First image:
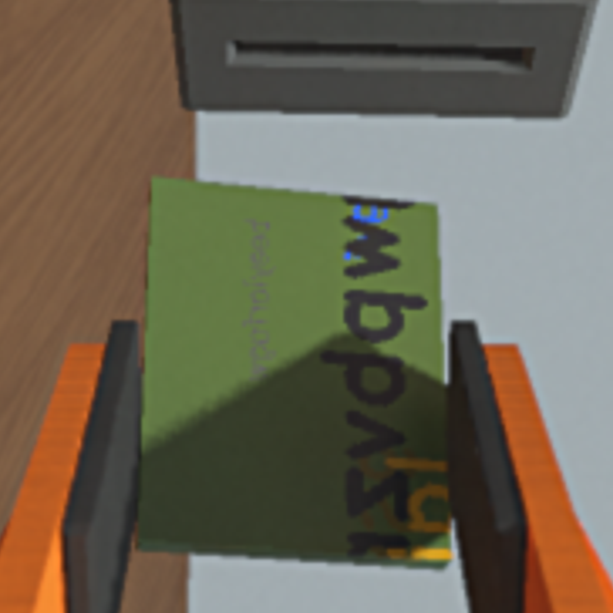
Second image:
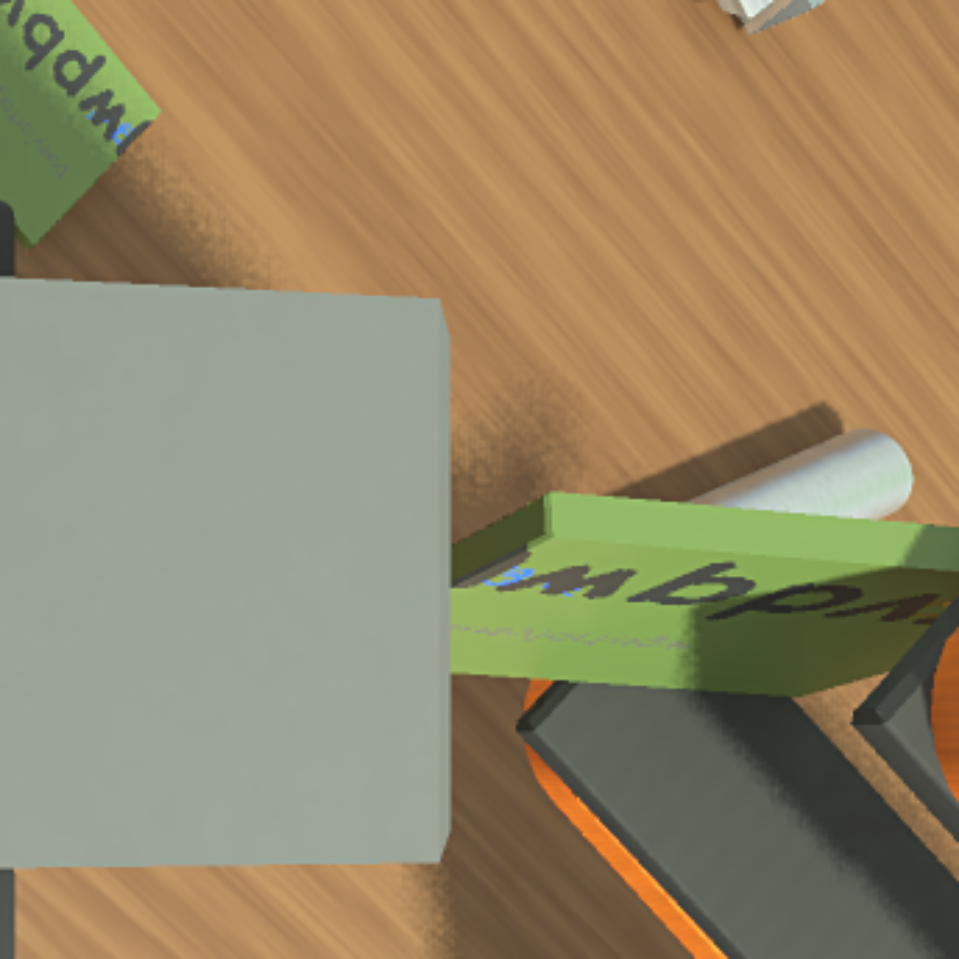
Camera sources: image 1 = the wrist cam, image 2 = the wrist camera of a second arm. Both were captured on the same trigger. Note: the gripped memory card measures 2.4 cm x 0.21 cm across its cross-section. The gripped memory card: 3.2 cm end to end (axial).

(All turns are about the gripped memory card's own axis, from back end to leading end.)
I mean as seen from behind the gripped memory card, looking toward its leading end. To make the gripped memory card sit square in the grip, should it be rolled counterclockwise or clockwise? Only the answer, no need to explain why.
counterclockwise
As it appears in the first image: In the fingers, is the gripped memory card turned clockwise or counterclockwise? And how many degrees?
10° clockwise
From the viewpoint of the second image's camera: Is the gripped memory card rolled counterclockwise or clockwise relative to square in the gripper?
counterclockwise
